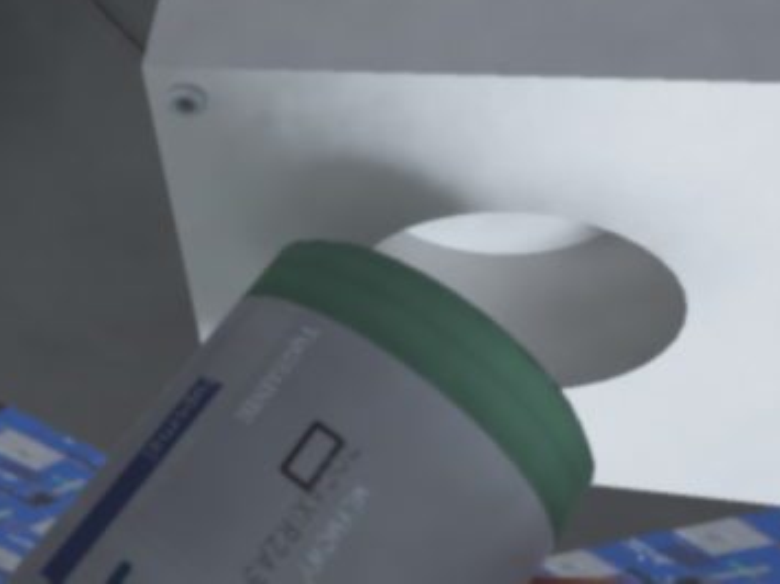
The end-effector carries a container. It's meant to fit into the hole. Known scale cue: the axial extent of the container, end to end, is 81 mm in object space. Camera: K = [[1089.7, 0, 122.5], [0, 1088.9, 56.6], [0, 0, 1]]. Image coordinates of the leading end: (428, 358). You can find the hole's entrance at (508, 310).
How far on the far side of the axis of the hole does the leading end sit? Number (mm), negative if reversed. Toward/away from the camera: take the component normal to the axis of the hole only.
-15.8

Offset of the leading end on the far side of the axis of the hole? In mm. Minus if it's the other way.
-15.8

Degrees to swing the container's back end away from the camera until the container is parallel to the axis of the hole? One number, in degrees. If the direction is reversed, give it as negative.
-2

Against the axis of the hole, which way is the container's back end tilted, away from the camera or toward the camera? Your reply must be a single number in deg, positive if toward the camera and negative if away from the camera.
-2

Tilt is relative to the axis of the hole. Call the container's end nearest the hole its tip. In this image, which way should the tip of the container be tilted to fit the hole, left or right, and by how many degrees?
Left, 31 degrees

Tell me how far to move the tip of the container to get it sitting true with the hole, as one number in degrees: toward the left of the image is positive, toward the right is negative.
31°

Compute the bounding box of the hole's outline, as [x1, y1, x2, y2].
[345, 212, 687, 391]

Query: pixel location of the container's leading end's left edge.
(295, 279)

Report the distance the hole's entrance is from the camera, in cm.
18.1 cm

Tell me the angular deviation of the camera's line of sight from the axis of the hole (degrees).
58 degrees

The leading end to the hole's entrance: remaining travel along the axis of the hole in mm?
18.0 mm

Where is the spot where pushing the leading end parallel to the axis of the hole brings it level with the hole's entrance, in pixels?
(428, 247)
